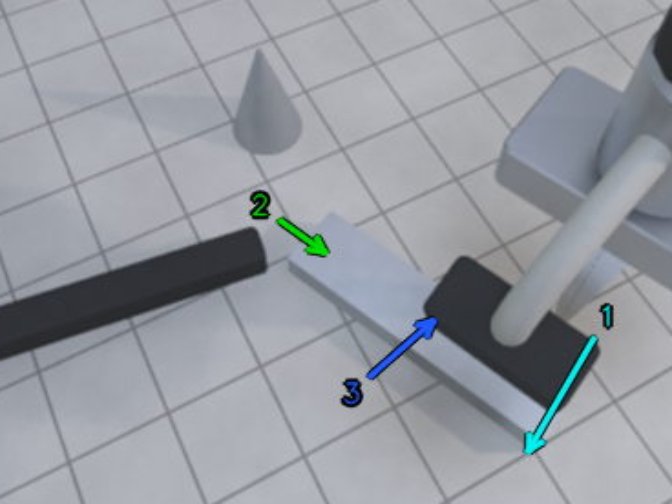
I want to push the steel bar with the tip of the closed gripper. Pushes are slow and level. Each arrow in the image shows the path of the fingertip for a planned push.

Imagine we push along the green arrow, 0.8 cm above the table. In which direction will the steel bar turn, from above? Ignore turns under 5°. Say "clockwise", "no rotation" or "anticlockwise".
no rotation
